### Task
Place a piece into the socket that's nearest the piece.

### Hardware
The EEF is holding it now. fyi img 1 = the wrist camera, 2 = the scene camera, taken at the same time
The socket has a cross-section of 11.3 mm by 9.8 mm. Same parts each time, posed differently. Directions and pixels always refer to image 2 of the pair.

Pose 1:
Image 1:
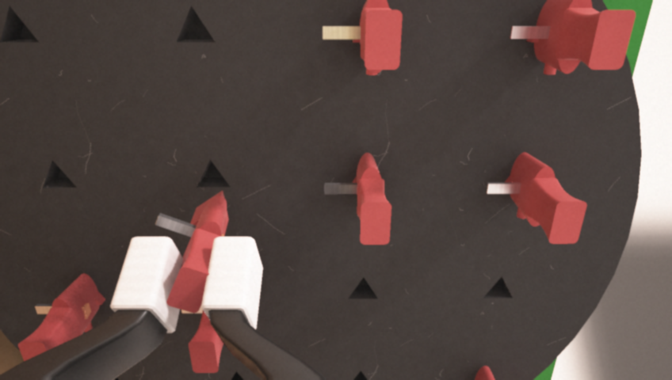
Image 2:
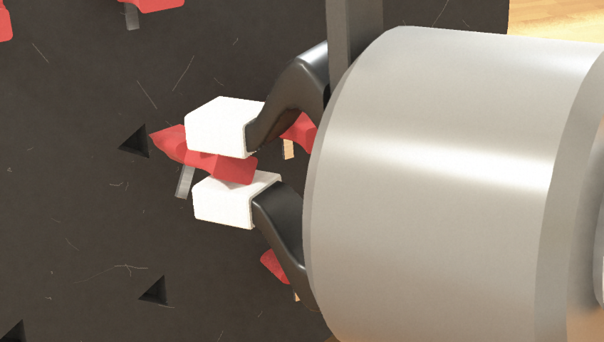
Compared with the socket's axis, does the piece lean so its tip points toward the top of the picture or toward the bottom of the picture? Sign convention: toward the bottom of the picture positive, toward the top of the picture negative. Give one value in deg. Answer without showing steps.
4.8
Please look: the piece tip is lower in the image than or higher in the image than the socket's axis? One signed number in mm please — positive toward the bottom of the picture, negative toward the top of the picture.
-3
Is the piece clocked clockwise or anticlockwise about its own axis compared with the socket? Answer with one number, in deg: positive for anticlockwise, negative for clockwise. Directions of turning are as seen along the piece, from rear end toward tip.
-26.7
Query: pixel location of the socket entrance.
[137, 143]
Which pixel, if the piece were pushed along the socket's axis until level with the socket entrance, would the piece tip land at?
[153, 130]

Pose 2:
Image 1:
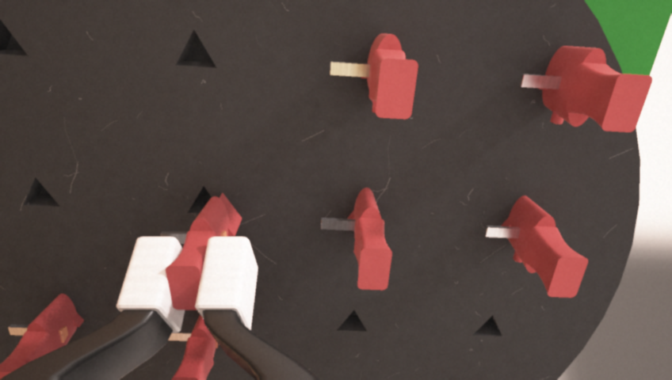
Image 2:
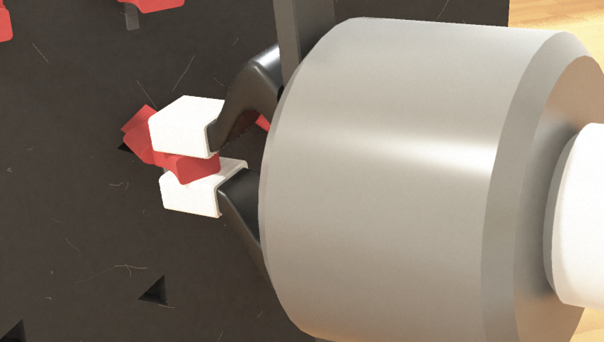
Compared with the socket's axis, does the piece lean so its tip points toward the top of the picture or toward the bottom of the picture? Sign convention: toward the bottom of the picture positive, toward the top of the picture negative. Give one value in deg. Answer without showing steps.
-0.9
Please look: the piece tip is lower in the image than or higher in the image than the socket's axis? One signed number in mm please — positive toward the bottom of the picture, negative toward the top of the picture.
-6
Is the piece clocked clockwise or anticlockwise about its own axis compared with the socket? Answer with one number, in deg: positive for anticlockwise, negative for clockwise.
3.8
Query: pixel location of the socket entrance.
[137, 143]
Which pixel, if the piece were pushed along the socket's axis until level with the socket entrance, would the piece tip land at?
[138, 122]

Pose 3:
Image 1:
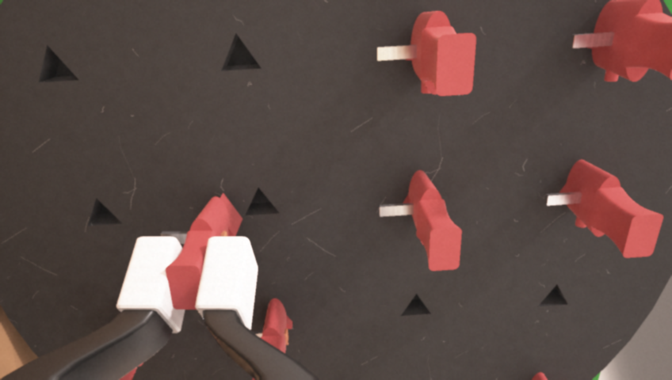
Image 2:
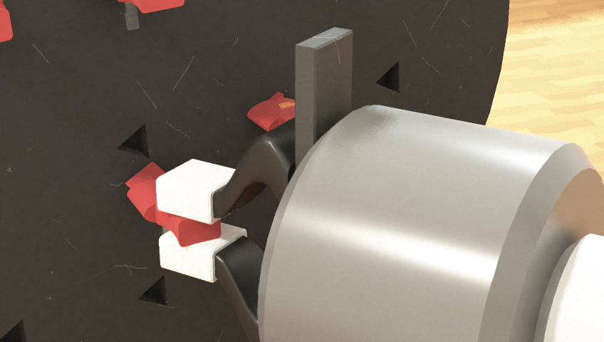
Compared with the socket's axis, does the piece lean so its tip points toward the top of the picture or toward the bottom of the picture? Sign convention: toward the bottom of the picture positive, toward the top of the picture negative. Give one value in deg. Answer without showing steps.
-2.0
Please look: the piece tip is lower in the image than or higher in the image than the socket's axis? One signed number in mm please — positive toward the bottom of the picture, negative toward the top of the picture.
11
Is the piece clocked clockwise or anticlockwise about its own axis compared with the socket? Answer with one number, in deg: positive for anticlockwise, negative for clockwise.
-3.3
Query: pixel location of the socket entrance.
[137, 143]
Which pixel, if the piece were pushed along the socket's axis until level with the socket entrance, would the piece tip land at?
[142, 178]
